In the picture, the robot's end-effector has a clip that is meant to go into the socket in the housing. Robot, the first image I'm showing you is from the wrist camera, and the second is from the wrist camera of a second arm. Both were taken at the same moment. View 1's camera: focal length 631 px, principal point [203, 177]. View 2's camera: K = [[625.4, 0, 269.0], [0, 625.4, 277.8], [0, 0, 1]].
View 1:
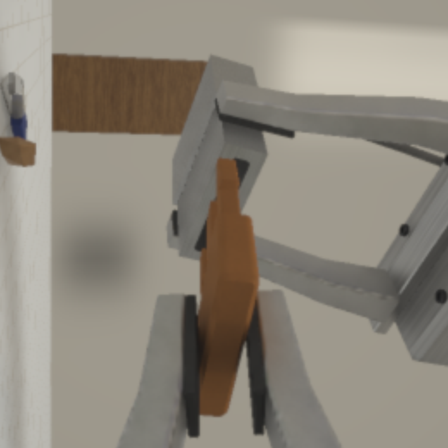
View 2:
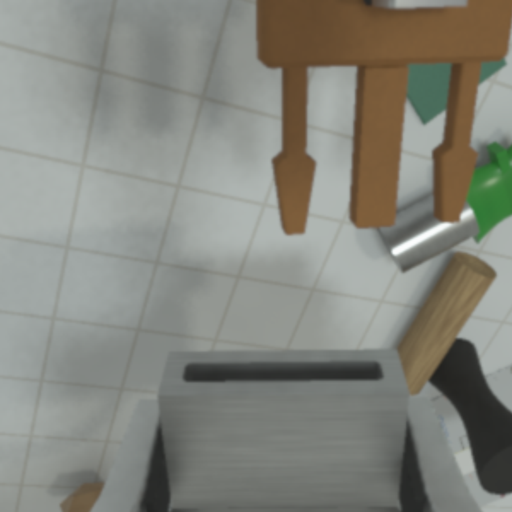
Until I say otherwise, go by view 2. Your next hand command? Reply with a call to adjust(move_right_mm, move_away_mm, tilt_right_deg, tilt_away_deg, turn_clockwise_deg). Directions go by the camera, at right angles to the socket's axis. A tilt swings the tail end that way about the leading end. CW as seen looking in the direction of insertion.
adjust(-14.5, -9.3, -1, -2, 11)
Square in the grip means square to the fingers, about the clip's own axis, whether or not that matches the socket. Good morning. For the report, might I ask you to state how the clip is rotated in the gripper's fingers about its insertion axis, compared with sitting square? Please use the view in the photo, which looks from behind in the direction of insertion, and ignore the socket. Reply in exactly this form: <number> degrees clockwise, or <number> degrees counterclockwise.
10.7 degrees clockwise
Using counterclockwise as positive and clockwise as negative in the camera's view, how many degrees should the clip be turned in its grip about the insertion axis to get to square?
+10.7°
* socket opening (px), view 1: [220, 208]
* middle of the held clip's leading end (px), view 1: [216, 211]
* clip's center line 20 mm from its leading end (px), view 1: [219, 264]
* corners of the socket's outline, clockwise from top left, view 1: [232, 156], [251, 161], [210, 254], [193, 250]
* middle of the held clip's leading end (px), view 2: [371, 224]
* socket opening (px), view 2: [282, 371]
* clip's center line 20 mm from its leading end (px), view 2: [379, 103]
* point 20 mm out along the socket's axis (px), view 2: [281, 271]
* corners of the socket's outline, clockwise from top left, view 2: [185, 362], [380, 360], [384, 380], [181, 382]
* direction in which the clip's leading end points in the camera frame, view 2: [0.01, 0.90, 0.44]
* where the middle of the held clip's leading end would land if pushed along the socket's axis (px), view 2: [363, 344]
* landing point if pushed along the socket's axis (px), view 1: [211, 158]
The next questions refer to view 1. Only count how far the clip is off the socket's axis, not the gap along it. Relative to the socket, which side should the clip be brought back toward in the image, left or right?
Right
